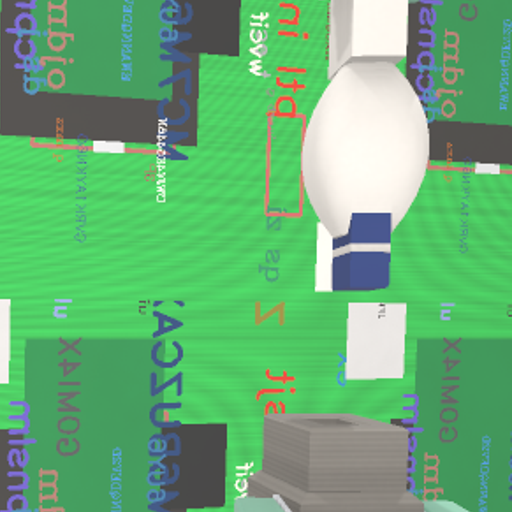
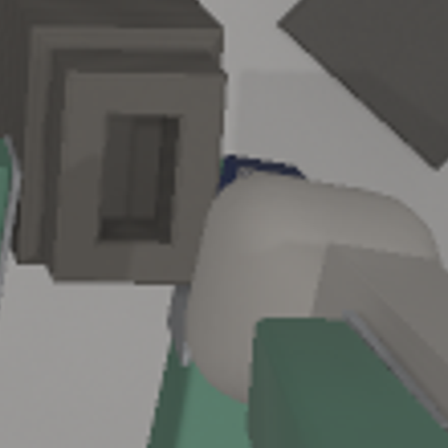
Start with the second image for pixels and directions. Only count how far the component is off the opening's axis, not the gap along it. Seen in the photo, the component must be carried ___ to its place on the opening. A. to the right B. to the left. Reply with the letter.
B
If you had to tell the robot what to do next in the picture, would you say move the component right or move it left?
I'd say move it left.
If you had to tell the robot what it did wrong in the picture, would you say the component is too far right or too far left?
I'd say it's too far right.
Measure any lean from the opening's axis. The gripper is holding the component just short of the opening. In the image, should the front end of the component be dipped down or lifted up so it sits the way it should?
up
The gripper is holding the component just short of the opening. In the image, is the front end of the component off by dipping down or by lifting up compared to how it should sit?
down
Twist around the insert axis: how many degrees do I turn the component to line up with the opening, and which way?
9°, counterclockwise
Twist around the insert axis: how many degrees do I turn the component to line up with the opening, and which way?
9°, counterclockwise
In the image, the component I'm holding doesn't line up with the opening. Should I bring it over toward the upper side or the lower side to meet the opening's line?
lower
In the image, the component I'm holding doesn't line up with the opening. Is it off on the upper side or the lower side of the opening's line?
upper
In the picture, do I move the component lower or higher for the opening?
Move it lower in the picture.
